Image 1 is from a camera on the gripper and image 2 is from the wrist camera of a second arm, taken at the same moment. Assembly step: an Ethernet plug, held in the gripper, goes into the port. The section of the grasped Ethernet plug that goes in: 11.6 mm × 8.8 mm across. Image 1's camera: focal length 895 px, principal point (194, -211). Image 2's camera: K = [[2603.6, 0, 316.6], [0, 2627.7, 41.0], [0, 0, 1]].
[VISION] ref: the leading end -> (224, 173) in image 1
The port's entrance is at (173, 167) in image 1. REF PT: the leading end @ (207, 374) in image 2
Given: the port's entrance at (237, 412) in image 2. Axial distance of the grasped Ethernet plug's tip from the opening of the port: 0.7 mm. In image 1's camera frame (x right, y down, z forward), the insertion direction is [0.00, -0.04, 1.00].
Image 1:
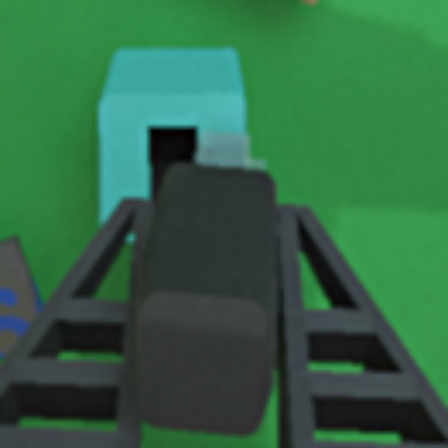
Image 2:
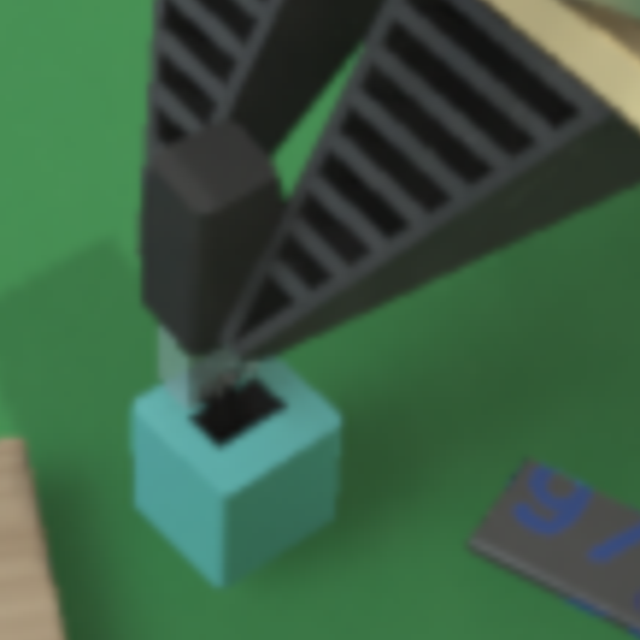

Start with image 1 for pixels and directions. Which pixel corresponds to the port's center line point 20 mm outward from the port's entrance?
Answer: (169, 247)
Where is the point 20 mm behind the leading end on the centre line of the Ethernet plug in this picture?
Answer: (215, 244)
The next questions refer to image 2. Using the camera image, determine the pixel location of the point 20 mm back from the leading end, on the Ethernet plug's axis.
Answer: (211, 280)
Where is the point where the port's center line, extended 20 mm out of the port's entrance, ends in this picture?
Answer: (241, 306)
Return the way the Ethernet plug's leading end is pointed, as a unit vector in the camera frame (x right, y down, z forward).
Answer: [-0.05, 0.69, 0.72]
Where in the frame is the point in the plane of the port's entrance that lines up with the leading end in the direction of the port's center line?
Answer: (207, 378)
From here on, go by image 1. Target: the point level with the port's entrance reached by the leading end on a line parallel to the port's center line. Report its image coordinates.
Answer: (223, 171)
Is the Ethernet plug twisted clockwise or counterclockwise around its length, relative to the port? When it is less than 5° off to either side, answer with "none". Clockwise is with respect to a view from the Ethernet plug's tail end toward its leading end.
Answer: none
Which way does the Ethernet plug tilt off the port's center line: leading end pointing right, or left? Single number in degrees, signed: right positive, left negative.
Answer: 5
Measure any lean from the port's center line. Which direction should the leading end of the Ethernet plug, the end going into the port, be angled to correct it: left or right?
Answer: left
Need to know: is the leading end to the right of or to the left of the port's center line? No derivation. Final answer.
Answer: right
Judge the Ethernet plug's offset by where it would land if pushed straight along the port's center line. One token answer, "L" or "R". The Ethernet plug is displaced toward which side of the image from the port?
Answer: R
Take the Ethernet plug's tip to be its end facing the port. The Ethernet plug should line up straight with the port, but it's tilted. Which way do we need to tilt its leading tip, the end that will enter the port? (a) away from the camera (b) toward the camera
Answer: b
